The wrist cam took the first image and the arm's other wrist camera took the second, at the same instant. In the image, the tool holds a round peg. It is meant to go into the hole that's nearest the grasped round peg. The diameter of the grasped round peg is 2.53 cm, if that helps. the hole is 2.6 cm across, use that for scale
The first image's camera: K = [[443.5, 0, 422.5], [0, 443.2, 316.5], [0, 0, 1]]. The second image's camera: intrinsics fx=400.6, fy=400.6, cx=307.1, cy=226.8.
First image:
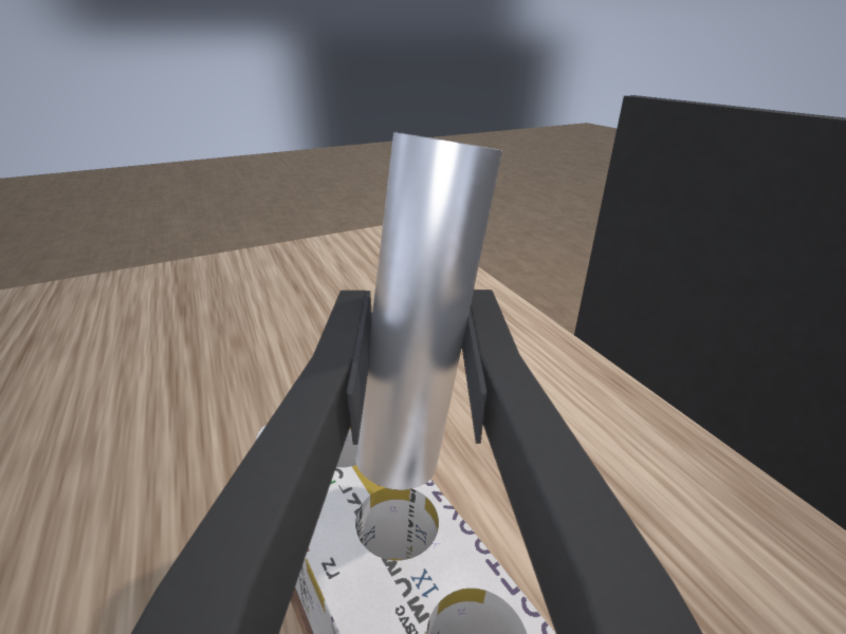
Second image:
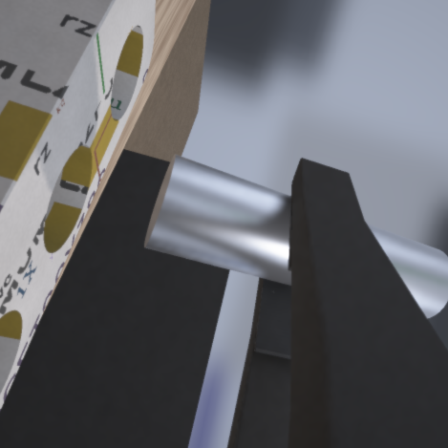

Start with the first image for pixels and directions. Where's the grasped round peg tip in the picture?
(396, 458)
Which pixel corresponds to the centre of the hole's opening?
(397, 520)
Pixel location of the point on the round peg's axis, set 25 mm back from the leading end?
(407, 390)
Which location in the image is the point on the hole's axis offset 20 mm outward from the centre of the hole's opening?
(399, 476)
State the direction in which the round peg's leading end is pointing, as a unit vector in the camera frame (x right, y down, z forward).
[-0.15, 0.91, 0.38]
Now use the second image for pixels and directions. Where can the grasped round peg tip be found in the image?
(159, 200)
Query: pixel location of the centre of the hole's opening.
(70, 198)
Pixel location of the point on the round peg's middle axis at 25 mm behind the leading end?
(248, 228)
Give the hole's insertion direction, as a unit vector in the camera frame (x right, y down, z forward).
[-0.92, -0.28, -0.27]
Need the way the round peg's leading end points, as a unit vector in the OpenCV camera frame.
[-0.87, -0.29, -0.41]
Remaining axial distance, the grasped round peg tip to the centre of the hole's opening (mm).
18.1 mm
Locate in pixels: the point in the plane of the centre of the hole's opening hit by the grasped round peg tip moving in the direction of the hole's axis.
(84, 178)
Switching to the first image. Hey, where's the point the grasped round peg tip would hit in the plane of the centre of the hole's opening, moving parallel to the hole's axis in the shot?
(395, 498)
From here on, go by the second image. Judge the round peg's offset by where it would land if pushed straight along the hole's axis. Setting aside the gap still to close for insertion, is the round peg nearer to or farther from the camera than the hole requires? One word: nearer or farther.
farther
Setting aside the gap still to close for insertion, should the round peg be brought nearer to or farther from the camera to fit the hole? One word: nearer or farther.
nearer
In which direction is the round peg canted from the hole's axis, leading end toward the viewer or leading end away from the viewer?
toward
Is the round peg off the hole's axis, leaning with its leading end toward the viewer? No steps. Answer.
yes
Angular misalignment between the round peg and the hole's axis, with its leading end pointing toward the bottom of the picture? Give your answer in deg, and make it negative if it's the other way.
-1
